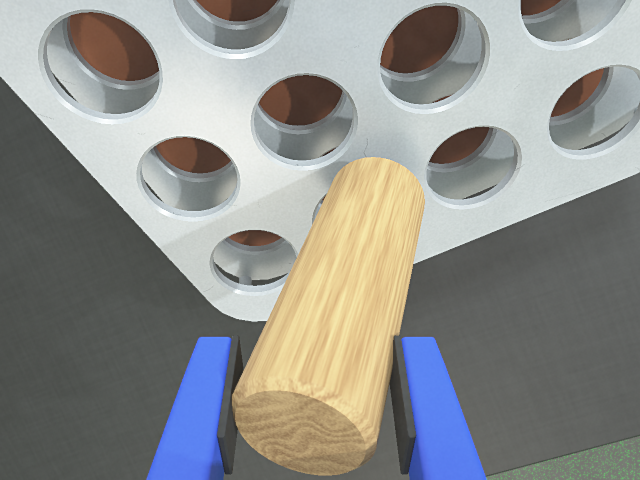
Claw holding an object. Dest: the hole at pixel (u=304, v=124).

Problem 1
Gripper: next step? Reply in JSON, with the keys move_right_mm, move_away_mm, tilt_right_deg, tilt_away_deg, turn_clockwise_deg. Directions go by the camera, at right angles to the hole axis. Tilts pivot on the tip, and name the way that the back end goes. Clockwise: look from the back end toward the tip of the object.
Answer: {"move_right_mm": -15.9, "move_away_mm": -24.9, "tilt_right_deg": 19, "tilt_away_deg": 7, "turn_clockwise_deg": 0}
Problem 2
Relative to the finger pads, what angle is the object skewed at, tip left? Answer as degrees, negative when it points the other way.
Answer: -15
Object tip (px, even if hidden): [377, 196]
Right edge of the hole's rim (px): [353, 112]
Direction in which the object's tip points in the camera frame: [0.26, -0.58, 0.77]
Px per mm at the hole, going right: 3.6
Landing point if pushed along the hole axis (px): [373, 183]
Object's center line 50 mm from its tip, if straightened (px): [415, 323]
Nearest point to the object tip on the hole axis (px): [306, 137]
